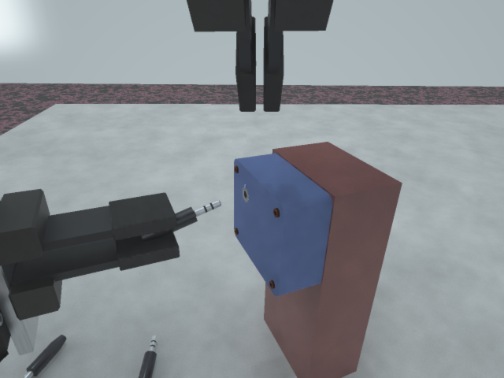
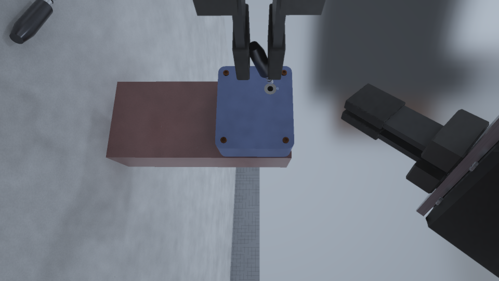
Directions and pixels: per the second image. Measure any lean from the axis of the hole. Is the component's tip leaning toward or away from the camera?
It's leaning away from the camera.

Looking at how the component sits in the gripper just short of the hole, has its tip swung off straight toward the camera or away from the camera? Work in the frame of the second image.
Its tip has swung 3° away from the camera.

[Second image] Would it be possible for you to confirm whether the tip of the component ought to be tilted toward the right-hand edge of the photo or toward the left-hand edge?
It ought to be tilted toward the left-hand edge.

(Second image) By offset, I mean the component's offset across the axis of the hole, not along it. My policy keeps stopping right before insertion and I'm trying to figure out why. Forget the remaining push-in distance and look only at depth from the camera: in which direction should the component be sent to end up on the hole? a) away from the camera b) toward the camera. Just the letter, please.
a

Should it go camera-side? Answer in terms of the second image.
No.
